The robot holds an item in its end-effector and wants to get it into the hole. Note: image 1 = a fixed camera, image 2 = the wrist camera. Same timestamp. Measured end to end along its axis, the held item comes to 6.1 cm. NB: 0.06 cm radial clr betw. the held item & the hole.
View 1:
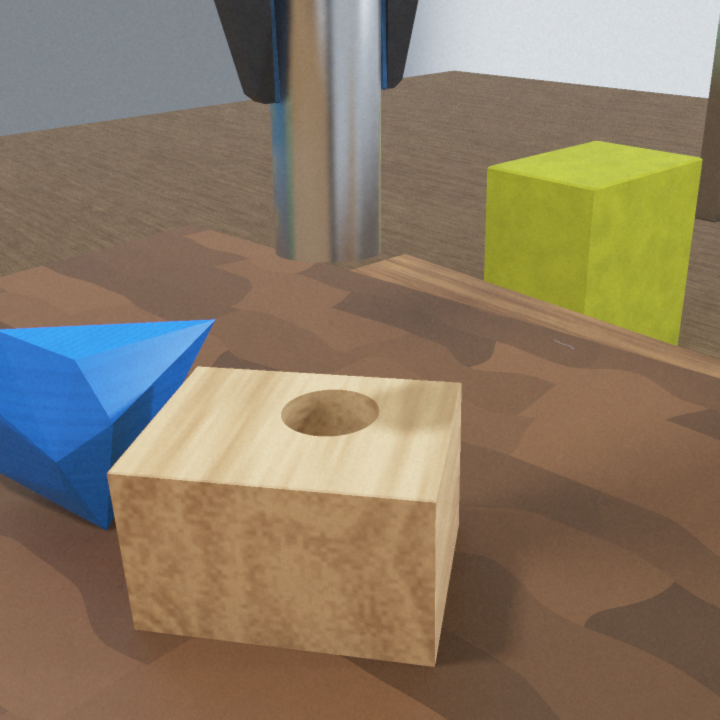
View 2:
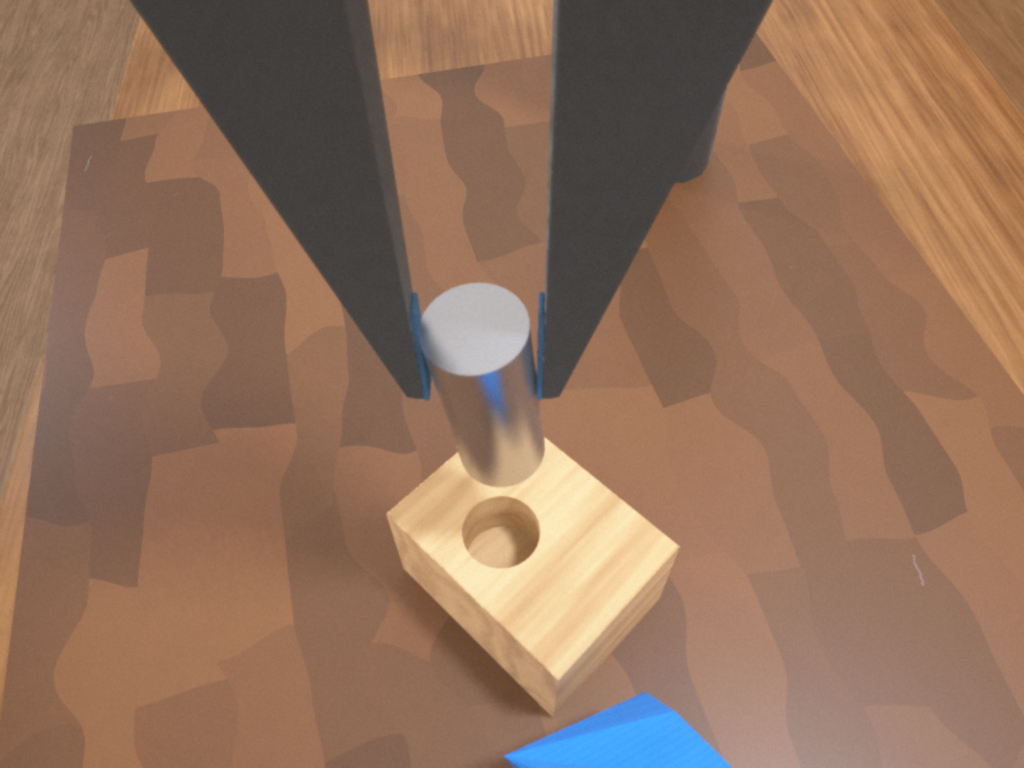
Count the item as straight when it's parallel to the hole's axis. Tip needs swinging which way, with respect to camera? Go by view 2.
Toward the camera.
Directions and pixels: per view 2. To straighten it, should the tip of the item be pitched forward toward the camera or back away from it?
The tip should be pitched forward toward the camera.
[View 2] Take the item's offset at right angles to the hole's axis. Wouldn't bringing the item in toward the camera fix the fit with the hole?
Yes
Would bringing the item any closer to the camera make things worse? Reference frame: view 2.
No
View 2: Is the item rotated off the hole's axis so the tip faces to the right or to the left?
right
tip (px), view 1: [328, 251]
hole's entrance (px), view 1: [330, 411]
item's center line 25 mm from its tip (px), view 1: [326, 141]
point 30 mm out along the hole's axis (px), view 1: [324, 304]
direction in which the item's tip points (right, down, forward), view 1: [0.01, 0.95, 0.32]
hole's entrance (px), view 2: [501, 531]
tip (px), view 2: [502, 447]
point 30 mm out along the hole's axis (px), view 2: [498, 488]
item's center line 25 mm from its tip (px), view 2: [492, 405]
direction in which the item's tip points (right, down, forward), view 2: [0.09, 0.50, 0.86]
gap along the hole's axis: 4.53 cm
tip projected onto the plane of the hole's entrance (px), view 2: [505, 517]
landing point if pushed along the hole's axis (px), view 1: [336, 420]
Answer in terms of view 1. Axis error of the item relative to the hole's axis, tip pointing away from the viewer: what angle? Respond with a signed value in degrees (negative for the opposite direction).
-6
